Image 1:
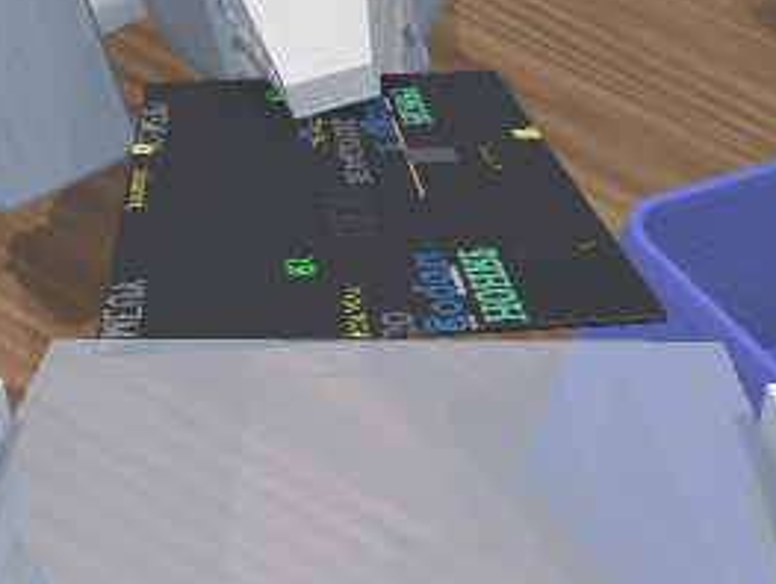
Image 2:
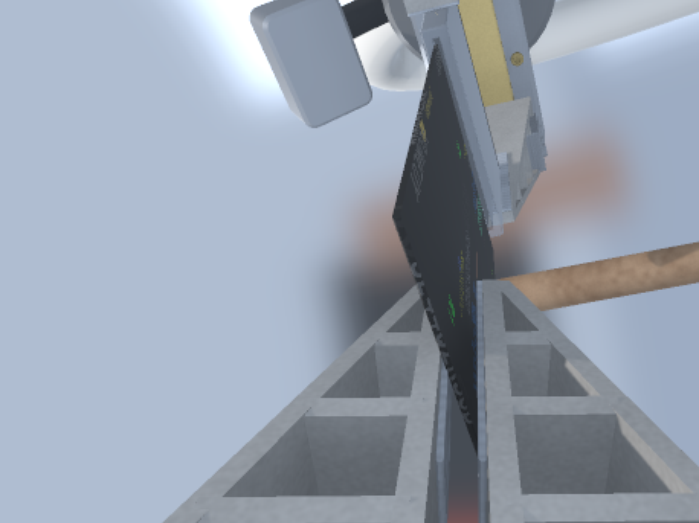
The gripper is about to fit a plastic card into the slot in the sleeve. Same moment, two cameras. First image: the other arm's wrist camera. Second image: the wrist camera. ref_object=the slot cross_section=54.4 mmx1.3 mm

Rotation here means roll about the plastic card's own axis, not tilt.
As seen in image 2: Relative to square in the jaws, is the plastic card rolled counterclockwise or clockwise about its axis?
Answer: Counterclockwise
